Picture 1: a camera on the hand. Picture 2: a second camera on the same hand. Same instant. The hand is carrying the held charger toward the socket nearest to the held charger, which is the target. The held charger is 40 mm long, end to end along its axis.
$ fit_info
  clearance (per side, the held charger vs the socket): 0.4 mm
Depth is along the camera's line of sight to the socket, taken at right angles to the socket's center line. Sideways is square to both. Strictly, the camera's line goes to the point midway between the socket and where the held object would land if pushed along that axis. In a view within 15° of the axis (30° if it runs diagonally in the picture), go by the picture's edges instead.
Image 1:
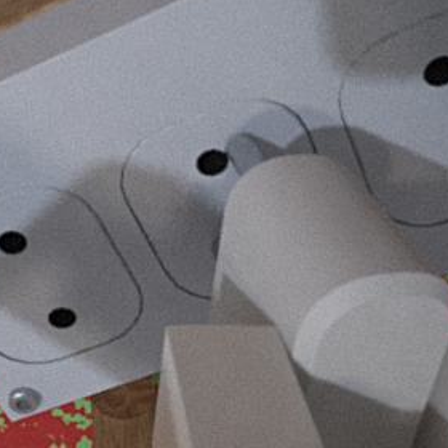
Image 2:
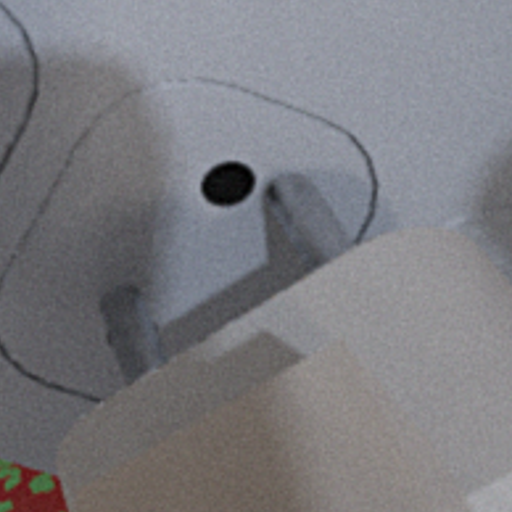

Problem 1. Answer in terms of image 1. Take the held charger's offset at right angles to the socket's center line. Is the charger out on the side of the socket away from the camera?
No

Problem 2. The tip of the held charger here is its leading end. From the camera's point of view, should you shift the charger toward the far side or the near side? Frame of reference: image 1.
The far side

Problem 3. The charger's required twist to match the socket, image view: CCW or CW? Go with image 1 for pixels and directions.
CCW

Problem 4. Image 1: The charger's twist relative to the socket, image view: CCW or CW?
CW

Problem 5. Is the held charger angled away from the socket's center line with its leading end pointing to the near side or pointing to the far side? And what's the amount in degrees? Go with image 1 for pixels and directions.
3° to the near side

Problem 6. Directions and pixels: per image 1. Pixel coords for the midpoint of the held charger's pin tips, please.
[229, 196]

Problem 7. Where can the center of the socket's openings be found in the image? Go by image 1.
[233, 206]

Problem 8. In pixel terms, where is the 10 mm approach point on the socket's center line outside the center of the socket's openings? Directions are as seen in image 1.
[249, 248]

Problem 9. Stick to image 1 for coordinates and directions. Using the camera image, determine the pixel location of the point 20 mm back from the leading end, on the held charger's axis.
[282, 288]

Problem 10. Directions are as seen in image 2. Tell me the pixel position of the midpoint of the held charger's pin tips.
[201, 244]

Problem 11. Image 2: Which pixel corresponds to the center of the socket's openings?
[178, 261]

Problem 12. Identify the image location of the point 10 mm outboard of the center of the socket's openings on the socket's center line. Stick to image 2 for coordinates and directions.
[207, 329]

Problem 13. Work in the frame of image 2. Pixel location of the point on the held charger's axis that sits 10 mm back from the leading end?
[239, 319]

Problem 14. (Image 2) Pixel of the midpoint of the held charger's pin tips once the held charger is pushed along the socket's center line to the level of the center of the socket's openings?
[197, 236]

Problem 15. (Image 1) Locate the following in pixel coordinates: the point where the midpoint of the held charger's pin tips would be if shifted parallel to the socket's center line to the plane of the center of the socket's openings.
[227, 191]

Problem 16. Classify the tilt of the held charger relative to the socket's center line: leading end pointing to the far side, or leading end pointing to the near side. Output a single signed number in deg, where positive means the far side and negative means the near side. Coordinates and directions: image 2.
-6

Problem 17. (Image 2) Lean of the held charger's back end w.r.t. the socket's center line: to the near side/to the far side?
Far side
